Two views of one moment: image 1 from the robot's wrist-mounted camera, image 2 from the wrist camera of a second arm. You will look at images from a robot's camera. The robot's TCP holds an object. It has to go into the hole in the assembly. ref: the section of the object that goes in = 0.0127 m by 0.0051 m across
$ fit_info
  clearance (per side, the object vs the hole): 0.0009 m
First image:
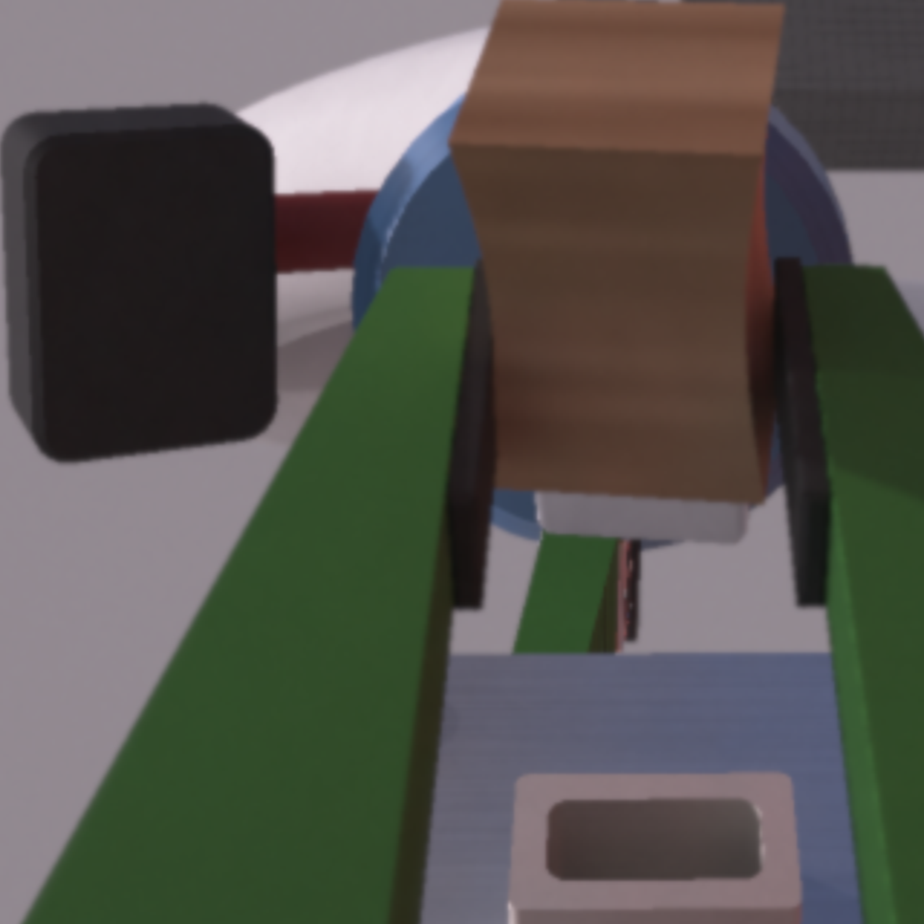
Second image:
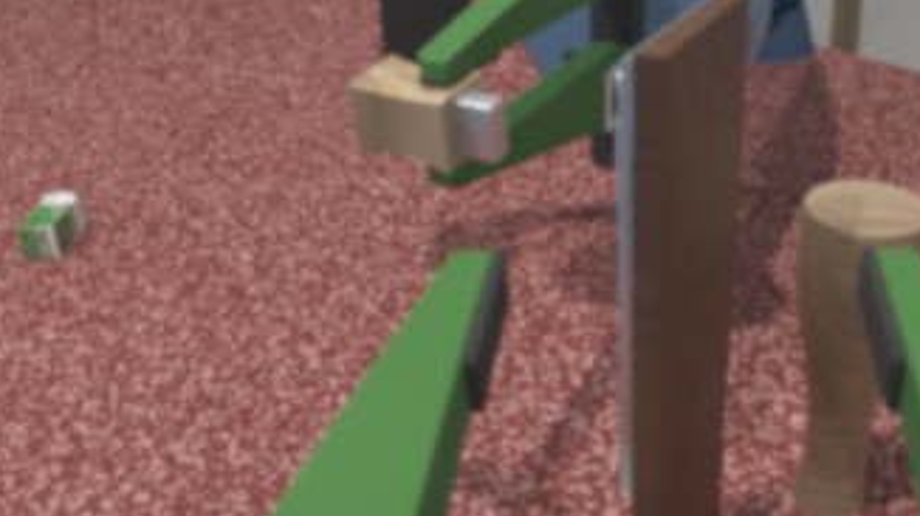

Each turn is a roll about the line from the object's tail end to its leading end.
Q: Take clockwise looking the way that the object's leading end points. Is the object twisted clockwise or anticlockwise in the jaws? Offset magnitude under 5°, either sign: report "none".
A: Clockwise

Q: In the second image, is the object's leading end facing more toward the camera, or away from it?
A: Toward

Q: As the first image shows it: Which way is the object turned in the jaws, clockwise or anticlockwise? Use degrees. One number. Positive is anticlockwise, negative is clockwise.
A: -8

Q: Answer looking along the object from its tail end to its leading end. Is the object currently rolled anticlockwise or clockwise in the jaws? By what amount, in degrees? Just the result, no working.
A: 8° clockwise

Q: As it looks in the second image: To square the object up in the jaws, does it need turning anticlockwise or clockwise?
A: Clockwise
